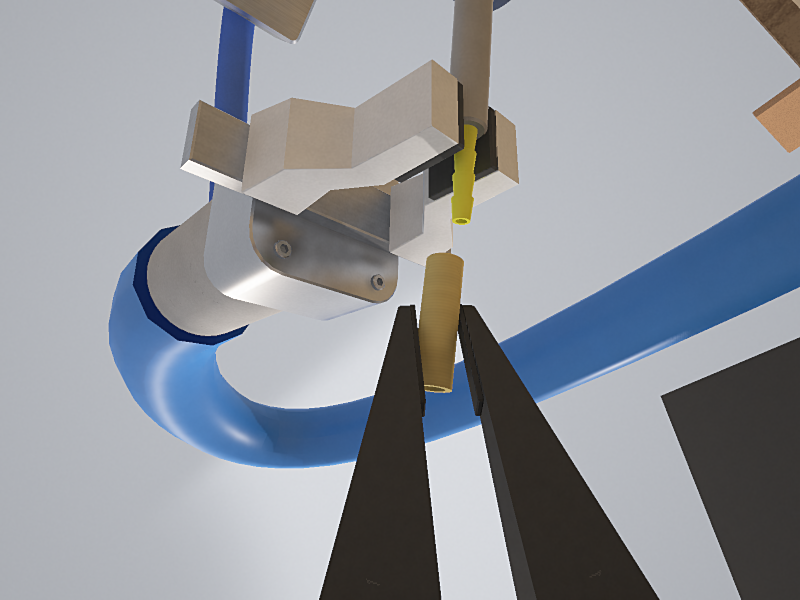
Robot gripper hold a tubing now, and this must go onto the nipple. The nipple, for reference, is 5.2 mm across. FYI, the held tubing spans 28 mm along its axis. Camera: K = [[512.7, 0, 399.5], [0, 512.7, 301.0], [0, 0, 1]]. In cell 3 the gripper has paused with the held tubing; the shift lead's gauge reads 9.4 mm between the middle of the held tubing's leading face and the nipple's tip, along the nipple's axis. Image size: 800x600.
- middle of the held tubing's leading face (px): (445, 259)
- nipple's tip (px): (461, 221)
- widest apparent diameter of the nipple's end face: 18 px
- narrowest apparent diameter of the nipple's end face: 7 px
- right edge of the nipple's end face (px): (470, 221)
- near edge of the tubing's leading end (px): (445, 252)
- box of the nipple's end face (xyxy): [452, 217, 470, 224]
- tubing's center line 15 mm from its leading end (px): (438, 325)
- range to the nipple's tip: 11.7 cm
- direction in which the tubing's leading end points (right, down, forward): [0.13, -0.94, 0.31]
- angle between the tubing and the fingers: 35.8 degrees
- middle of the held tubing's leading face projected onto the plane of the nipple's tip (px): (447, 220)

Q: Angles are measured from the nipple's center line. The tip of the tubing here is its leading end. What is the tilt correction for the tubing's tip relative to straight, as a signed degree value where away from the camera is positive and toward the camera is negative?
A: -4.7°

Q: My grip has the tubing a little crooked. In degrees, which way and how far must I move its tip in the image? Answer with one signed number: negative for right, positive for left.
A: 2.1°
